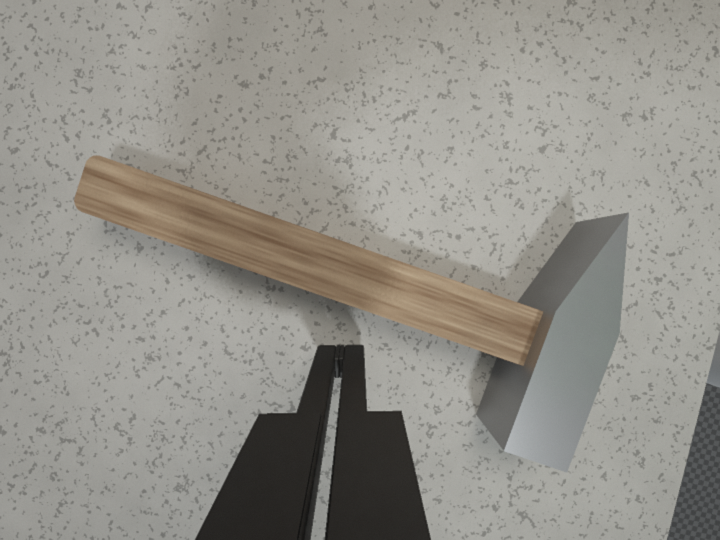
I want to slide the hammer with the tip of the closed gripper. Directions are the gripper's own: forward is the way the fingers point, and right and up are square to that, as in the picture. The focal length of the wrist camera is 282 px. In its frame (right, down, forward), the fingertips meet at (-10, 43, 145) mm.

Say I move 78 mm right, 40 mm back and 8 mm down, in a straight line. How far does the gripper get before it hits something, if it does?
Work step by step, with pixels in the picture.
Path of the gripper's tip: (340, 353) to (541, 417)
Height above the table: 9 mm to 48 mm
Nothing is in the way.
Answer: All the way
